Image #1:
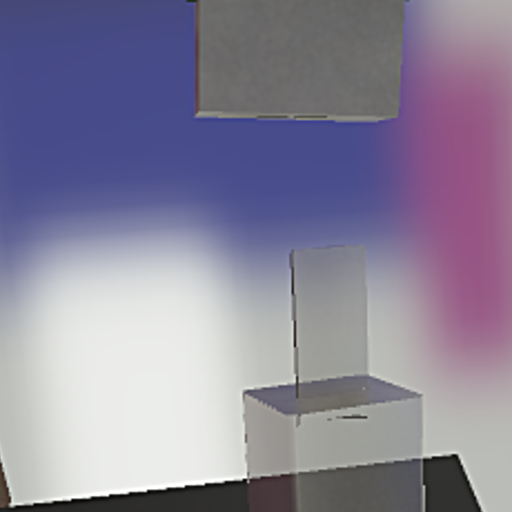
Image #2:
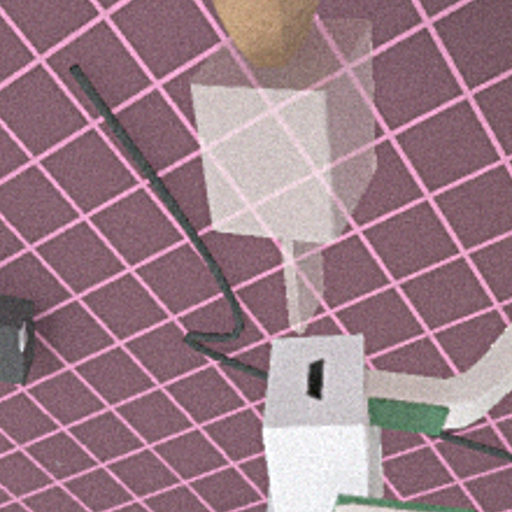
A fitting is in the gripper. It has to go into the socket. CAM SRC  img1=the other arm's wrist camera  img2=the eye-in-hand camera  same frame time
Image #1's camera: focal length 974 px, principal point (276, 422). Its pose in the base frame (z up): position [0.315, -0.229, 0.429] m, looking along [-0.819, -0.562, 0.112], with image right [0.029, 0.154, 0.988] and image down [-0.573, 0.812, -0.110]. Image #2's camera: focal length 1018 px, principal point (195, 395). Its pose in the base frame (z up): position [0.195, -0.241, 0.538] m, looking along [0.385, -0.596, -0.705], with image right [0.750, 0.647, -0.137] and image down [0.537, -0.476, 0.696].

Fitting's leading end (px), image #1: (325, 247)
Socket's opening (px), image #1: (291, 116)
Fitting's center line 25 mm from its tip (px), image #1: (333, 481)
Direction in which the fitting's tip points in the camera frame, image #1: [-0.05, -0.97, -0.25]
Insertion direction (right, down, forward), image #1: [0.02, -0.97, -0.26]
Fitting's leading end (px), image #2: (306, 312)
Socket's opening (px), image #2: (315, 379)
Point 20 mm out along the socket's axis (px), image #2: (301, 239)
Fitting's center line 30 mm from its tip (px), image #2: (283, 62)
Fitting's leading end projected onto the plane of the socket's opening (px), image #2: (314, 397)
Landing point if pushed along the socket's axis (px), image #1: (329, 117)
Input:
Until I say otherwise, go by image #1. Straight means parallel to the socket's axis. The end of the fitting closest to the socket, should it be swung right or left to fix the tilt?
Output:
It should be swung right.
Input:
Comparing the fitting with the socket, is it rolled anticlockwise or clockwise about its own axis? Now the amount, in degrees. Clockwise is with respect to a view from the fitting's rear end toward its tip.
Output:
Clockwise, 16.4°
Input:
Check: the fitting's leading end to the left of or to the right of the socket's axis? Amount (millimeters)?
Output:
Right, 3.8 mm
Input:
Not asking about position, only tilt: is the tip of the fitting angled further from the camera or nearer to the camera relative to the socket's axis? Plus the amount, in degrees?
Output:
Further, 0.2°
